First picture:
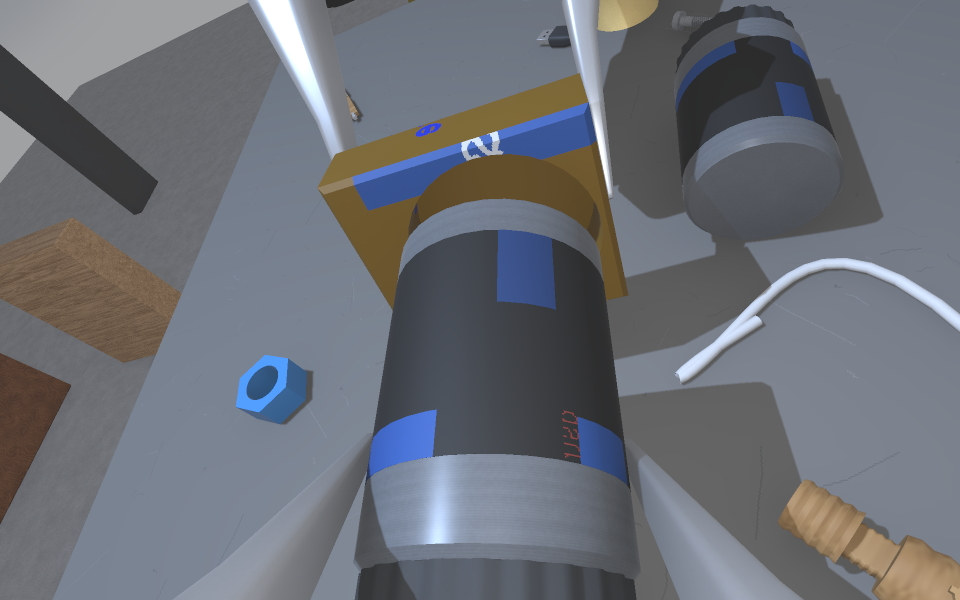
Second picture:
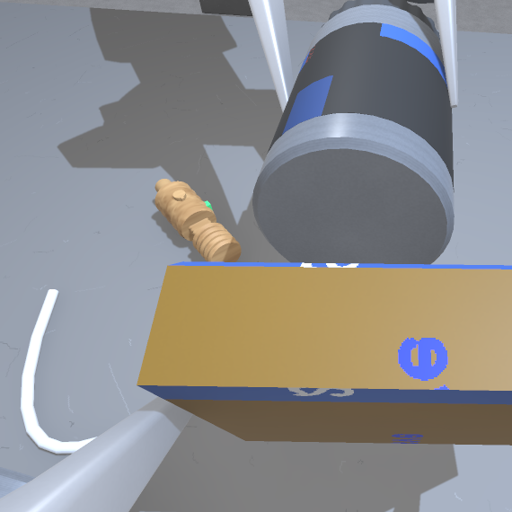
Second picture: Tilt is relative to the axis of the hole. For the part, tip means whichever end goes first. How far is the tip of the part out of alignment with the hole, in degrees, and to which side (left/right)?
5 degrees, left
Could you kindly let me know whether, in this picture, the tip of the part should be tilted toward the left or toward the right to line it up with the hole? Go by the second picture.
The tip should be tilted toward the right.
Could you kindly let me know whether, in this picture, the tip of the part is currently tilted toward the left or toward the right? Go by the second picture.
The tip is tilted toward the left.
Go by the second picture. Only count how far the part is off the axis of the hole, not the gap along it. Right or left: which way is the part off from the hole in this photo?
It's off to the left.
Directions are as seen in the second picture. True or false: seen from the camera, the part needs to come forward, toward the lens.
False
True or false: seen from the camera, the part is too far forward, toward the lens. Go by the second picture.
True
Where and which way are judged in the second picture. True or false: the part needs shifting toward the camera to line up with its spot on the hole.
False
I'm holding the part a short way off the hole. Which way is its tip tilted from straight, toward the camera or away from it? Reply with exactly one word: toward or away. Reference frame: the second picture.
toward
